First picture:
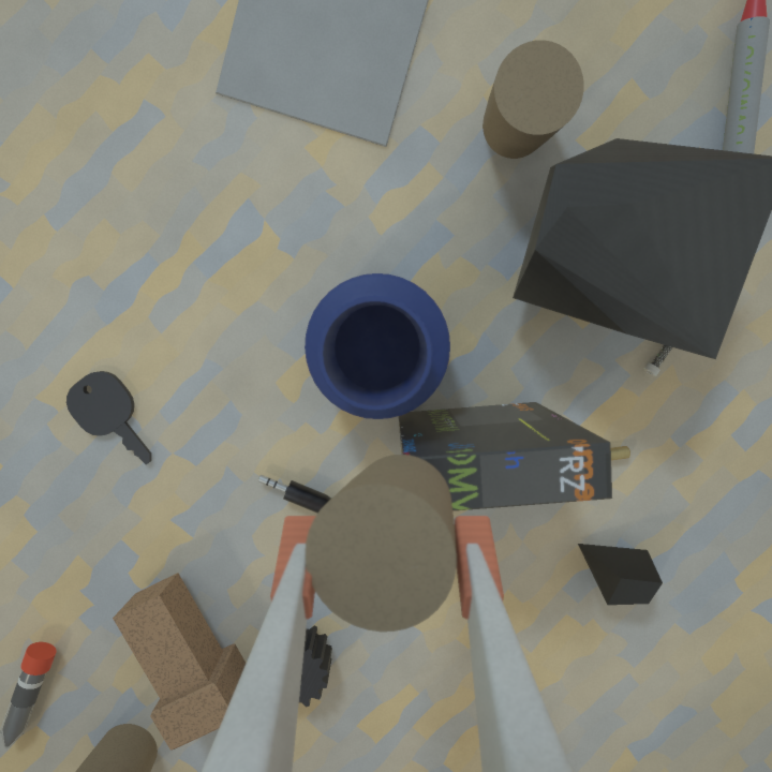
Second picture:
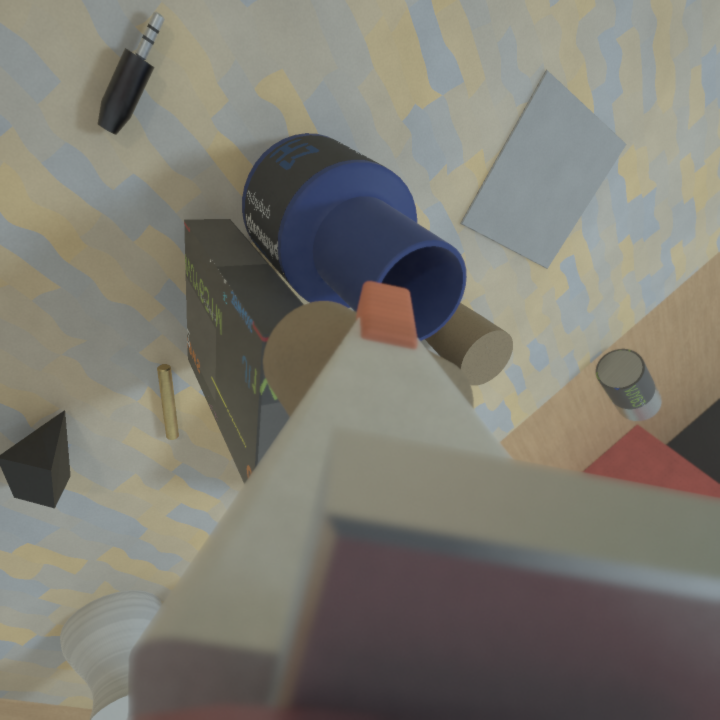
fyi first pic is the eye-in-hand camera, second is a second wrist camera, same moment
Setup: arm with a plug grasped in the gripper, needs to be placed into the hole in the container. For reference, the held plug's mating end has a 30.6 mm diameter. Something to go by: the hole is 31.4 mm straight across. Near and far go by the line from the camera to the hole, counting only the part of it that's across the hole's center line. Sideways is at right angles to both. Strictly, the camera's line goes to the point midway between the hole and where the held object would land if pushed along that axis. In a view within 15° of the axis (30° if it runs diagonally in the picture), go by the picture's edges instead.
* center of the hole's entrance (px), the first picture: (375, 354)
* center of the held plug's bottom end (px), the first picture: (401, 503)
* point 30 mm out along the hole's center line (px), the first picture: (372, 360)
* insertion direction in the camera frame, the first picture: [0.00, -0.12, 0.99]
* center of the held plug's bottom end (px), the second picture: (316, 354)
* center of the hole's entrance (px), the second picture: (420, 295)
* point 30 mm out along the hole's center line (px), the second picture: (481, 345)
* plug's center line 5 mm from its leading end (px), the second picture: (325, 362)
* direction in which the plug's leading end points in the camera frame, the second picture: [-0.50, -0.40, 0.77]
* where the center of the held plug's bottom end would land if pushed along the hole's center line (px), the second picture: (291, 322)
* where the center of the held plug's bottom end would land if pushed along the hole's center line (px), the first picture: (400, 486)
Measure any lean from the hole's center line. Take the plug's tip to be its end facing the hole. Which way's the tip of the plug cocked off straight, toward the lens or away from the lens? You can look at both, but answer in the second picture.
Away
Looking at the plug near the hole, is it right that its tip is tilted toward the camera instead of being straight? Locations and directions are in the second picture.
No
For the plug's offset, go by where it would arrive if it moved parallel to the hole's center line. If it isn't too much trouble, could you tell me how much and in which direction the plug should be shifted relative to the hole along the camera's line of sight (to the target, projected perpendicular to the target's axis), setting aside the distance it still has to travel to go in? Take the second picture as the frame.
27.3 mm away from the camera
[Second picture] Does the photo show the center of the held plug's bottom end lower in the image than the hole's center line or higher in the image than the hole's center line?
lower
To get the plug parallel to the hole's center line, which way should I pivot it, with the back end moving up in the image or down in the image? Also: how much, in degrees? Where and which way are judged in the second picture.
down, 7 degrees
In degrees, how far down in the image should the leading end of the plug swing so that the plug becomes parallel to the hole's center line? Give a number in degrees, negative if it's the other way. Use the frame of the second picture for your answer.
-7
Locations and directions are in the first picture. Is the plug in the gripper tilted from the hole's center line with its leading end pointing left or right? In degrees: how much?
right, 8 degrees
